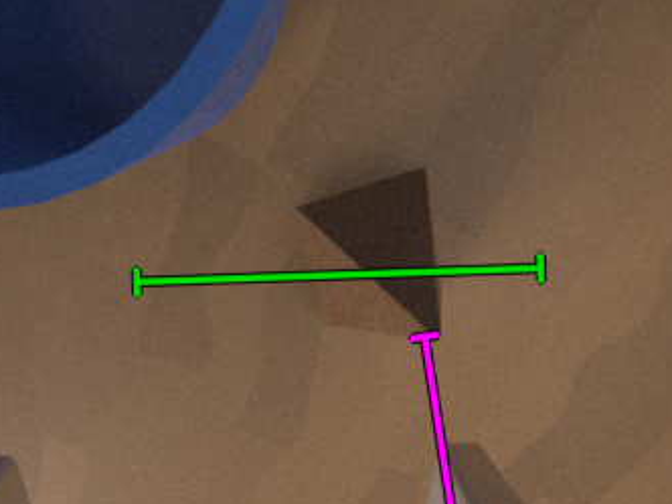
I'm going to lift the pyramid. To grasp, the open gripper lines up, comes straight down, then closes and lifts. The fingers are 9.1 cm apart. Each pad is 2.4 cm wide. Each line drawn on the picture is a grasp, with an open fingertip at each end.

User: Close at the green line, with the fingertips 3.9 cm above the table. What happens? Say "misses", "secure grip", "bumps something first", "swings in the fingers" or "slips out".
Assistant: secure grip
